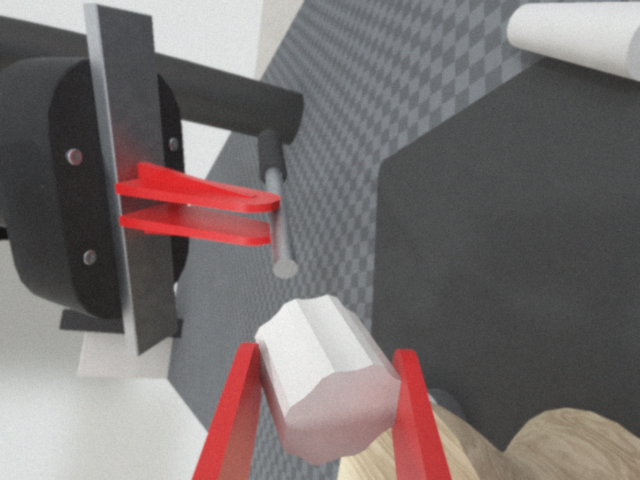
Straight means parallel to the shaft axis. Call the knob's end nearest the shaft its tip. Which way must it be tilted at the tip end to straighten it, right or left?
right

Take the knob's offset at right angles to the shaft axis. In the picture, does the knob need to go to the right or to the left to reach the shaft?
It needs to go to the left.

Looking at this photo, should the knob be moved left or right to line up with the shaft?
It should be moved left.

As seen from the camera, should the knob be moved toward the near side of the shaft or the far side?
far

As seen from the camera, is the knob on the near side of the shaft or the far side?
near
